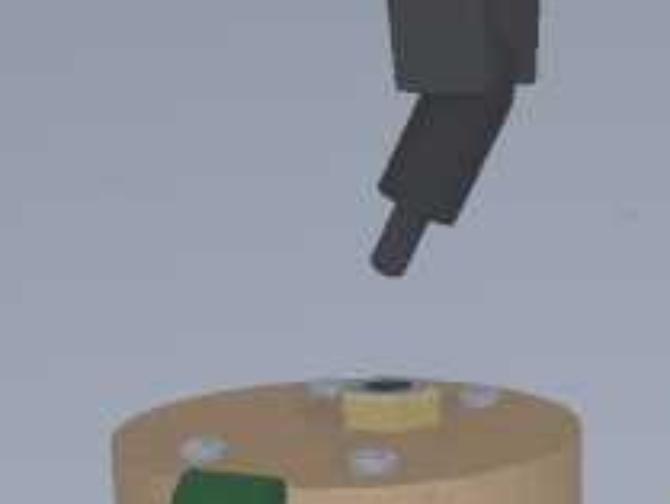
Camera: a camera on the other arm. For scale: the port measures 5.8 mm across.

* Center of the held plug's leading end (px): (384, 271)
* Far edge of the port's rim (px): (387, 380)
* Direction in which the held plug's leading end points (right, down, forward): [-0.44, 0.84, 0.32]
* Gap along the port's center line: 3 mm
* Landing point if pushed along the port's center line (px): (385, 292)

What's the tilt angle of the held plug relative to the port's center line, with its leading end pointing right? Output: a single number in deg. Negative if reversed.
-27

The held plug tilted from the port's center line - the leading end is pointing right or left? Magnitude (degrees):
27° left

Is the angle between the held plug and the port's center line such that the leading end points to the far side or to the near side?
Far side

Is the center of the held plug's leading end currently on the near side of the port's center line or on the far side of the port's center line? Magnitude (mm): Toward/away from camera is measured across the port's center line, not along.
65 mm to the far side
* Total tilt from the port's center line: 27°
